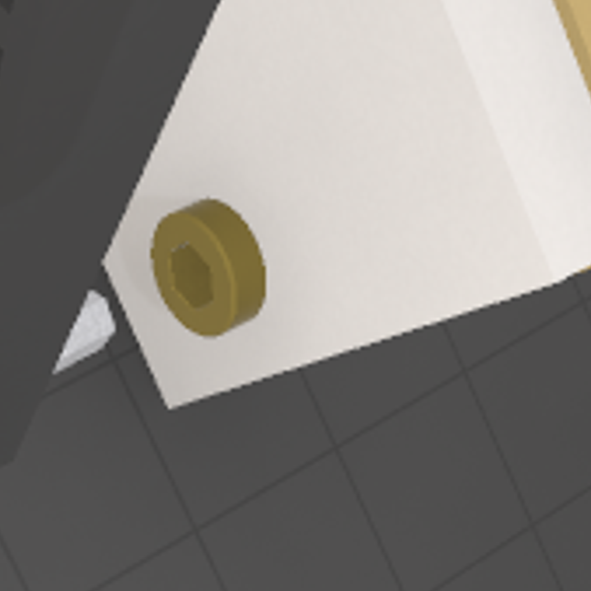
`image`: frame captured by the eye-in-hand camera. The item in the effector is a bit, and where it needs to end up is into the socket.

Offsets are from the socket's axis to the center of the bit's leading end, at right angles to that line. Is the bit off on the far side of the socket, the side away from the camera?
Yes
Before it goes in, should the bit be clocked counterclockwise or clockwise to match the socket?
clockwise
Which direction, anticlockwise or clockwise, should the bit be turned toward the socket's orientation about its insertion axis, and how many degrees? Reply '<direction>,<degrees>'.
clockwise,17.5
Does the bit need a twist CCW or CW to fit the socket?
It needs a 17.5° twist CW.
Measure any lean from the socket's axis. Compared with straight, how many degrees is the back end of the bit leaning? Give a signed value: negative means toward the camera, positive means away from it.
-8.4°
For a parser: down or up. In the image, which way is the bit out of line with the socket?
up
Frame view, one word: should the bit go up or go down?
down
